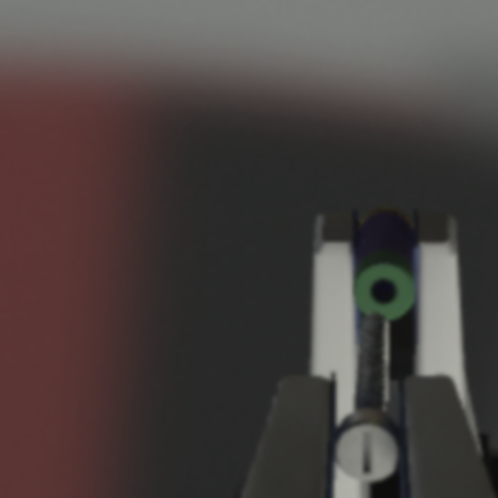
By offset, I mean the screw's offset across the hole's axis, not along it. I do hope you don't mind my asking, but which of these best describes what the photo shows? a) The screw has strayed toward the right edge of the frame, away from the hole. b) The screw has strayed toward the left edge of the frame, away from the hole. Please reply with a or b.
b
